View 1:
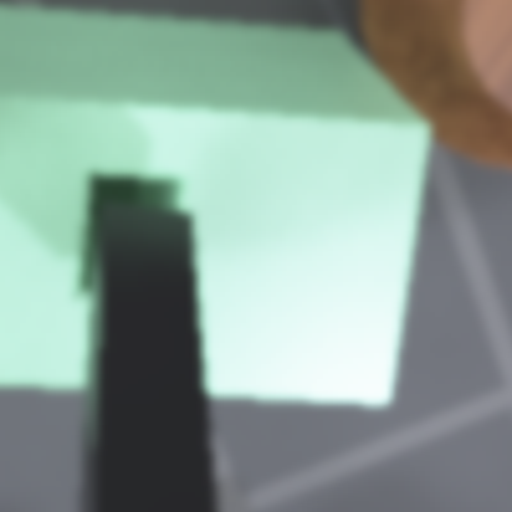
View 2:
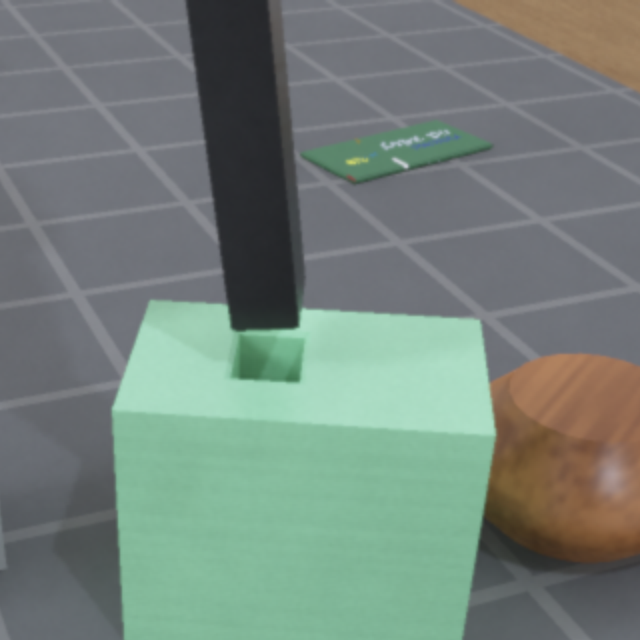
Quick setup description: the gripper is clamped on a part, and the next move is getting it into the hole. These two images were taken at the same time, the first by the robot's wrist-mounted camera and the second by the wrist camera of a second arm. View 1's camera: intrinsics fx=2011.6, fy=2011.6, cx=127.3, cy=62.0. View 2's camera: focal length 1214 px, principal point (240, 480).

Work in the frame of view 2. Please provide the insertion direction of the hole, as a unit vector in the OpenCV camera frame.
[-0.02, 0.81, 0.58]
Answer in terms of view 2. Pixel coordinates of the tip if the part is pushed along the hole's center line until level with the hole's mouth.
(268, 354)
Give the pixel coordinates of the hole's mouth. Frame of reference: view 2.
(268, 354)
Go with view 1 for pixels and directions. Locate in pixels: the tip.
(139, 262)
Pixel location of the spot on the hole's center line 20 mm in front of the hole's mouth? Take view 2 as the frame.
(273, 205)
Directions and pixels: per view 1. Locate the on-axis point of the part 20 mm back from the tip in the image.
(141, 363)
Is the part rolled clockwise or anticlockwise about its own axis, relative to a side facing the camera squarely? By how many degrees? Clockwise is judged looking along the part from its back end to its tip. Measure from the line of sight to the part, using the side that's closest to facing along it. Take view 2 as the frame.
Clockwise, 8 degrees
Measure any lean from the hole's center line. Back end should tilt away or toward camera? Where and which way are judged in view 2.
away
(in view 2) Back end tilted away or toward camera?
toward
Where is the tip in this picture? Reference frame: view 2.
(269, 308)
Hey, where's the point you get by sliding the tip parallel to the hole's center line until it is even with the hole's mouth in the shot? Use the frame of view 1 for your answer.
(130, 237)
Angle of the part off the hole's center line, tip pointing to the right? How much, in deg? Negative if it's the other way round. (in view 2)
7
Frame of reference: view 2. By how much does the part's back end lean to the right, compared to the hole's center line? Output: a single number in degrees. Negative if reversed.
-7
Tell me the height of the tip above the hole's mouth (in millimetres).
6.6 mm
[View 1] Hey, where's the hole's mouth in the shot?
(131, 237)
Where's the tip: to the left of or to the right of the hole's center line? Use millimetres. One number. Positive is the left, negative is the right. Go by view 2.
0.1
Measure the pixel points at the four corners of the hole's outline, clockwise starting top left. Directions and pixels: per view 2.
(239, 329), (305, 334), (300, 380), (229, 376)
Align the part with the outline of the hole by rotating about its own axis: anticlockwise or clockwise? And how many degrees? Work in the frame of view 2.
0 degrees
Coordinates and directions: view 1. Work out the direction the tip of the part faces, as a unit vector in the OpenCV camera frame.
[0.00, -0.32, 0.95]
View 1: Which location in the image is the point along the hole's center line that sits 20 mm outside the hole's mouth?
(162, 317)
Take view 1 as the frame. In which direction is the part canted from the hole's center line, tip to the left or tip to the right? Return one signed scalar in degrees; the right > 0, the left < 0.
8
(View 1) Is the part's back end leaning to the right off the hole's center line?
No
